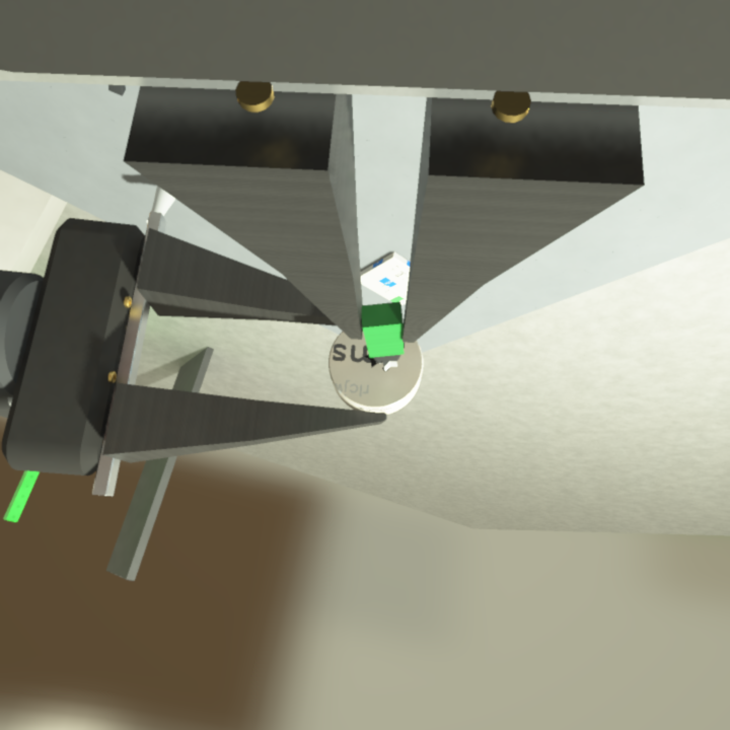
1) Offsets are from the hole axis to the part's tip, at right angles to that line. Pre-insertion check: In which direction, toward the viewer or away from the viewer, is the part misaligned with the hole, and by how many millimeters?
Toward the viewer, 5 mm
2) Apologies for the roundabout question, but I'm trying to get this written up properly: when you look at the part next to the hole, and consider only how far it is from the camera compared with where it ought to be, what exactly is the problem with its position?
It's too close to the camera
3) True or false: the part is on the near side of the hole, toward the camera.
True
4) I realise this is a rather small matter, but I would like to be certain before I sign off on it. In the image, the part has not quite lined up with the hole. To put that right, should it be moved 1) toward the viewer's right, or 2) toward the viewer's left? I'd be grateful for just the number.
2
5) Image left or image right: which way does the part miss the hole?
Image right
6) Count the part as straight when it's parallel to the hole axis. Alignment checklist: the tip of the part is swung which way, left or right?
right
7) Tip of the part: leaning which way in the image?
Right
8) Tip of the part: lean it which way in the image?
Left
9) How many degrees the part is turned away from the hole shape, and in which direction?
9° counterclockwise
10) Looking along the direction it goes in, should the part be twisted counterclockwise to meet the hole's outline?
No.
